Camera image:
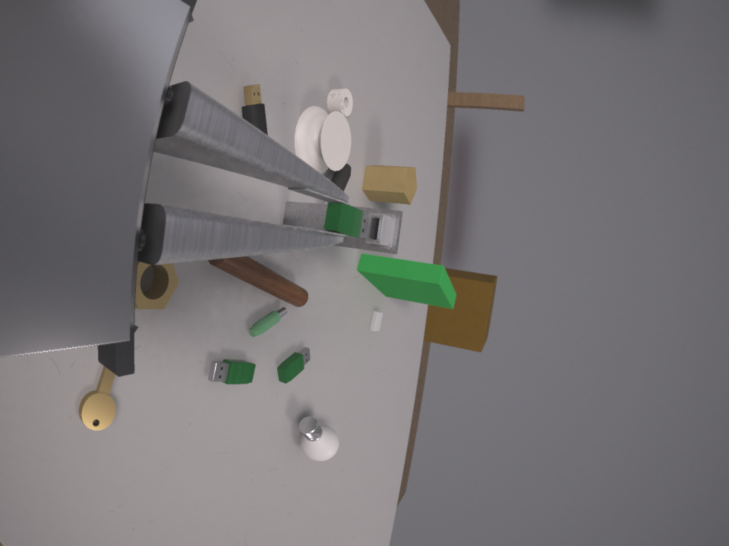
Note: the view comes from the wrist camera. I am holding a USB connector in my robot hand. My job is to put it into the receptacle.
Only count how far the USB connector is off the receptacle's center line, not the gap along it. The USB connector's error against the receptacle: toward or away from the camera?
Away
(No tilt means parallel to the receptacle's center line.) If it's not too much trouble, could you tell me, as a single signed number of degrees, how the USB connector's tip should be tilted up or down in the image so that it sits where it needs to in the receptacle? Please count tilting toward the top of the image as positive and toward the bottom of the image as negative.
+2°
